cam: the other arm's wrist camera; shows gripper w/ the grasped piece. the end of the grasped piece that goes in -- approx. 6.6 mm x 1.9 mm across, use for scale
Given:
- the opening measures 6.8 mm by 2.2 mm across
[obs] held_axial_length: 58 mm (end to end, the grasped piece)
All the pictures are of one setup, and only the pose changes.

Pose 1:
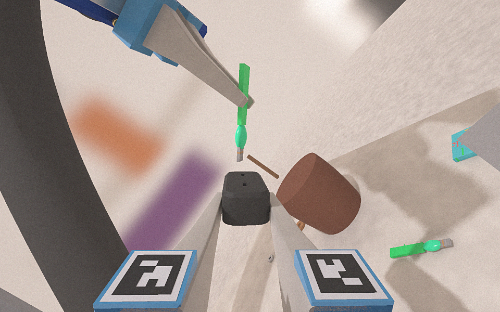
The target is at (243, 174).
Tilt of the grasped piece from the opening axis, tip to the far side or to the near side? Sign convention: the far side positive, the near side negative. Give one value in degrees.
3
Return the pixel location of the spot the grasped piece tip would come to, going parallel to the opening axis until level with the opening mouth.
(239, 174)
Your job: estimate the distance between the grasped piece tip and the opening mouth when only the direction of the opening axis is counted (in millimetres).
9.2 mm

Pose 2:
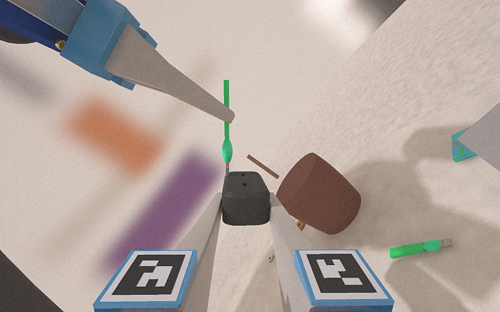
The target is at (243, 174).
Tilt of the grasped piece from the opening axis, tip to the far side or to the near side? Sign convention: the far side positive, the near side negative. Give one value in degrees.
0
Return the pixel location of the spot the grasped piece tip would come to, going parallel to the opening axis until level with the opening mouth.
(227, 175)
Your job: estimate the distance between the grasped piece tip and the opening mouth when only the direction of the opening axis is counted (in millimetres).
0.2 mm
